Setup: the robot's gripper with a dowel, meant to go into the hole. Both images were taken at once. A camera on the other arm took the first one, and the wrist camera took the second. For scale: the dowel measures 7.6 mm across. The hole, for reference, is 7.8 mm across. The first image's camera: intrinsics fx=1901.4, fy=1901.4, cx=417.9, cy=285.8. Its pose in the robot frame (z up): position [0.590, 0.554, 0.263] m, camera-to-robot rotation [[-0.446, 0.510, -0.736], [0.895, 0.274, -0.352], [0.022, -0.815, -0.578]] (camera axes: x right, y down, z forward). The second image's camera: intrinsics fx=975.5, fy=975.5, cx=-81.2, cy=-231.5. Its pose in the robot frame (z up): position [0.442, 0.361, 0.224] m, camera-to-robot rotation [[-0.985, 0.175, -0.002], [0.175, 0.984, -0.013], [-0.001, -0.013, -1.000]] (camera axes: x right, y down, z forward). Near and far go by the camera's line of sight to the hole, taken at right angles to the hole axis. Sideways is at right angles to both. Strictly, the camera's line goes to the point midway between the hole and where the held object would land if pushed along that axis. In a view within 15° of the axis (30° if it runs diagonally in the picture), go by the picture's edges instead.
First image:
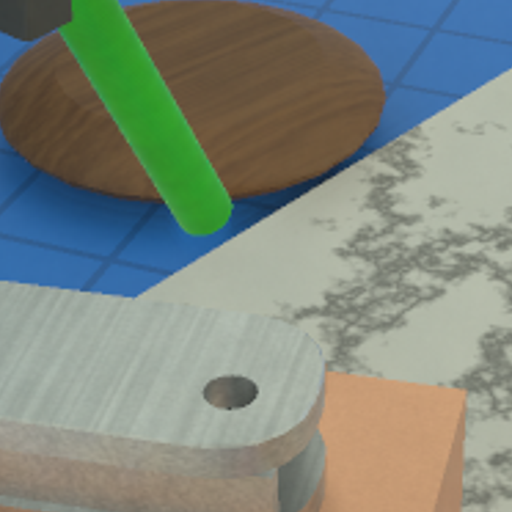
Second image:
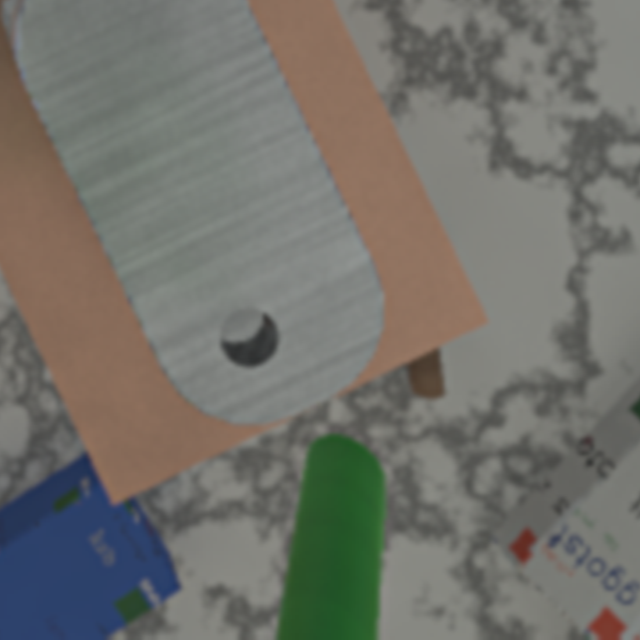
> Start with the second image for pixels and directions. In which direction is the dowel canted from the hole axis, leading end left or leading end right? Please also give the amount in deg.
25° right
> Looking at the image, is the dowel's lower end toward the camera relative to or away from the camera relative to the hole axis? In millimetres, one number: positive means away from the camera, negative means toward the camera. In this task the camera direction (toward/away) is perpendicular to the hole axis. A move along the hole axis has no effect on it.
-2.7
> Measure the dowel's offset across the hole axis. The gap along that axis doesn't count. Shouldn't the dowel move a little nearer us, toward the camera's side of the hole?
No
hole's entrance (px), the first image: [230, 392]
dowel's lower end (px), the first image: [204, 211]
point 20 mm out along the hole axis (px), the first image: [225, 275]
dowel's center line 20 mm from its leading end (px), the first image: [153, 125]
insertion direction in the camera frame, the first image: [-0.02, 0.82, 0.58]
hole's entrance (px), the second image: [249, 337]
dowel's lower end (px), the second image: [345, 472]
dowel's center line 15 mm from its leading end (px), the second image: [332, 587]
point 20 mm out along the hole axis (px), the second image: [310, 441]
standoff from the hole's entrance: 29.1 mm
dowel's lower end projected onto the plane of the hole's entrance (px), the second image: [248, 314]
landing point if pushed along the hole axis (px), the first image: [213, 384]
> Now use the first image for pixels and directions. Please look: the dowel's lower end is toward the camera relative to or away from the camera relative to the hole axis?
away
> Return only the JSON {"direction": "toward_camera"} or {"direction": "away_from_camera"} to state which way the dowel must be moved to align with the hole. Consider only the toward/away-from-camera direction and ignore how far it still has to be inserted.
{"direction": "toward_camera"}
